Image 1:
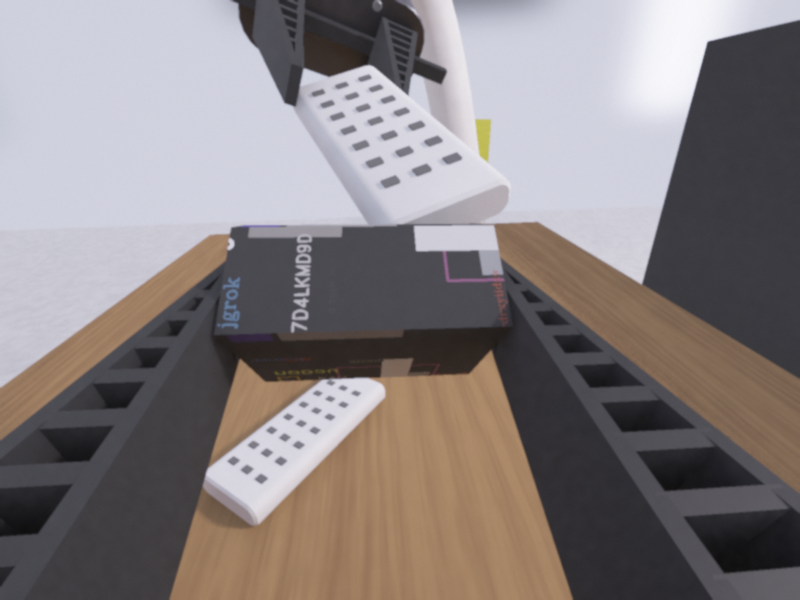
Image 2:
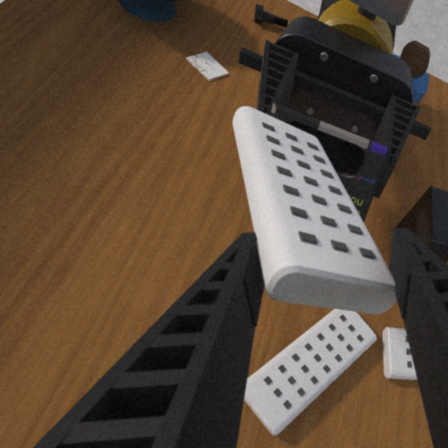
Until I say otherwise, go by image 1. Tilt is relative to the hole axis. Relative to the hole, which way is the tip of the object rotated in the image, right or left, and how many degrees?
Right, 23 degrees
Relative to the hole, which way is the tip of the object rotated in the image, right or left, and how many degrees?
Right, 23 degrees
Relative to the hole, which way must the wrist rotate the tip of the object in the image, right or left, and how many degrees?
Left, 23 degrees
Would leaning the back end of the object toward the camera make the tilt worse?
No
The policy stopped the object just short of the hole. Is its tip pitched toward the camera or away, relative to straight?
Its tip is pitched toward the camera.
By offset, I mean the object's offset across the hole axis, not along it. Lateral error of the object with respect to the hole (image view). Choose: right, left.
Right
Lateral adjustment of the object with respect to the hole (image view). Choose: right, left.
Left
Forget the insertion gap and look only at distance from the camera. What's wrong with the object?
Too far from the camera.
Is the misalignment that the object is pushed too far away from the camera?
Yes
